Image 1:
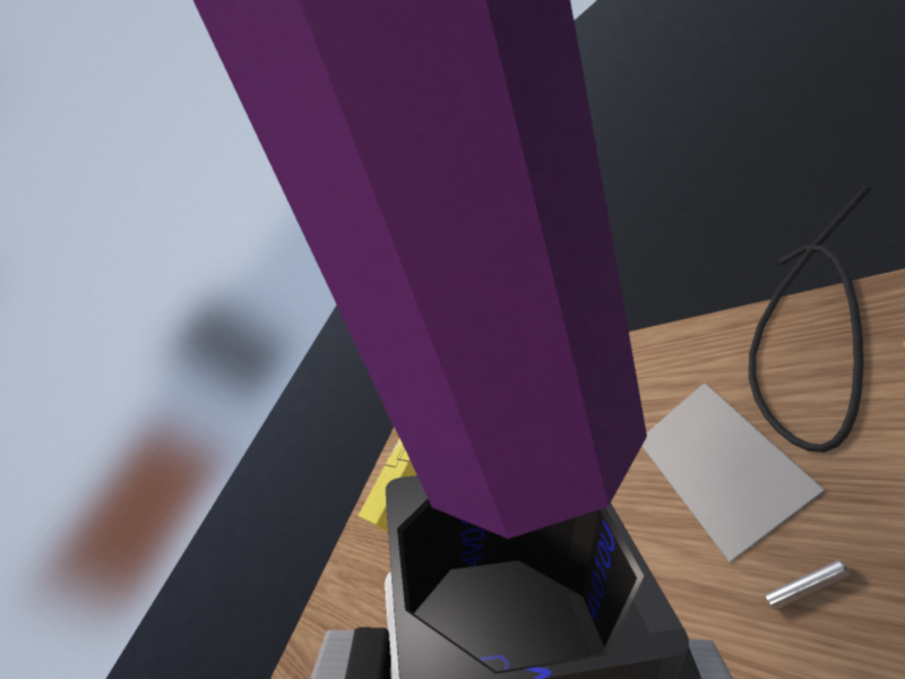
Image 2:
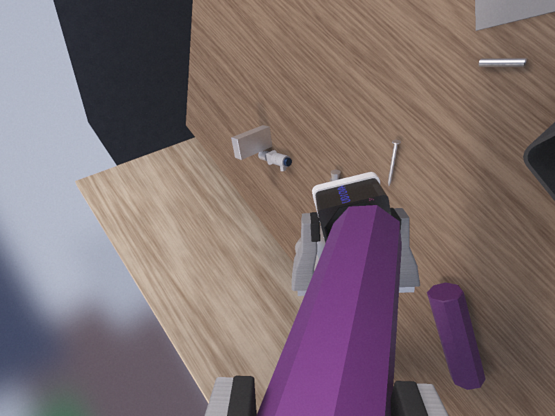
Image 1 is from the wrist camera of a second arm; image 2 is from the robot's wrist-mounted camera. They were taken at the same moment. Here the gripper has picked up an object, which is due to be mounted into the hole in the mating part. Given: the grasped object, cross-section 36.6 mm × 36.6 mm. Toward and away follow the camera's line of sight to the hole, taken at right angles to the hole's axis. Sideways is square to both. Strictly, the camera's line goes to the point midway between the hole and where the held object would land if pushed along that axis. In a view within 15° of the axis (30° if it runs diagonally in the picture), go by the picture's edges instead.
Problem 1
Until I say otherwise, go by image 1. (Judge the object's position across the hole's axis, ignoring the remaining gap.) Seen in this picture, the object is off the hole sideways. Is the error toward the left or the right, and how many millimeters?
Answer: Toward the right, 0.8 mm
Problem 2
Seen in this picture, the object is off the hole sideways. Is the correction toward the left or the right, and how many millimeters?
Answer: Toward the left, 0.8 mm
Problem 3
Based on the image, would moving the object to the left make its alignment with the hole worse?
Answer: No
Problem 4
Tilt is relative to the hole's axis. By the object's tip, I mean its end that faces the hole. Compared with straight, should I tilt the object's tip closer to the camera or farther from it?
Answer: Closer to the camera.
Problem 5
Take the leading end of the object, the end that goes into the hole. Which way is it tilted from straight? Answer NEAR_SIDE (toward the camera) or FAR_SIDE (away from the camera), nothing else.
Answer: FAR_SIDE
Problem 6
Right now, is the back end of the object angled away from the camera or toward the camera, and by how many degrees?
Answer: Toward the camera, 5 degrees
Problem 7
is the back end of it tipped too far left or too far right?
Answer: left
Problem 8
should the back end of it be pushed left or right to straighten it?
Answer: right
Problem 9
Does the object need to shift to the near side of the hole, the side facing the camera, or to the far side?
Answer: near
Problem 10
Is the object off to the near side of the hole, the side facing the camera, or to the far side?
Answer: far
